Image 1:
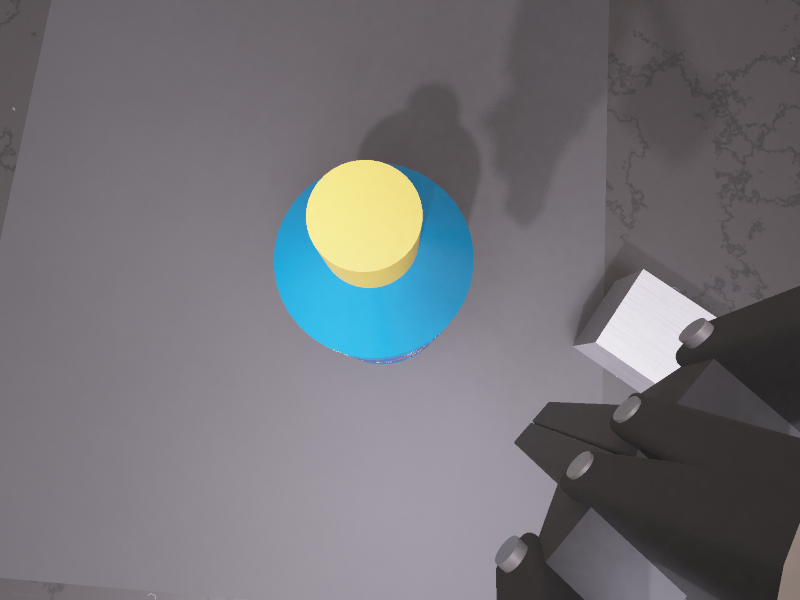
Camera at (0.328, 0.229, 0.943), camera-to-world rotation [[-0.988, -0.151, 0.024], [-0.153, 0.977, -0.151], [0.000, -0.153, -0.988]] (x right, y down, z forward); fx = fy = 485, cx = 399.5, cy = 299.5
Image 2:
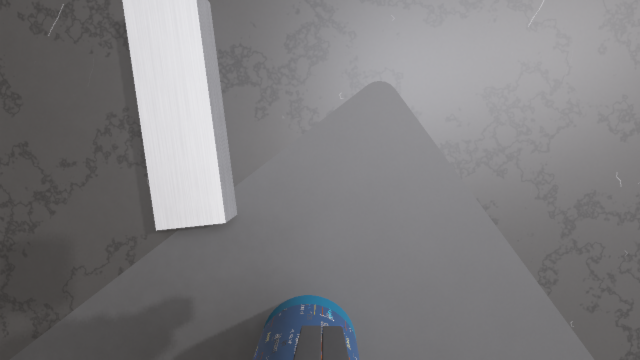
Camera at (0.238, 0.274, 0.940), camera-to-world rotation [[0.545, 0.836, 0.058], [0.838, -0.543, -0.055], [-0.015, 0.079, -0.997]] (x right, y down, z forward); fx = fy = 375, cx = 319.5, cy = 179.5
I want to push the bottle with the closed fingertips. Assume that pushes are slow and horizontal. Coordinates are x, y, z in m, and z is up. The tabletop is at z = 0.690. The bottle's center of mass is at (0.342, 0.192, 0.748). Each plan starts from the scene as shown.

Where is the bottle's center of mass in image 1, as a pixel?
(379, 281)

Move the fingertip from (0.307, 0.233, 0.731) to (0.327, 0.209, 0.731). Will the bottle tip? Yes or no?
No

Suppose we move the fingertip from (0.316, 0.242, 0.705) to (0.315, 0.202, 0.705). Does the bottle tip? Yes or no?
No
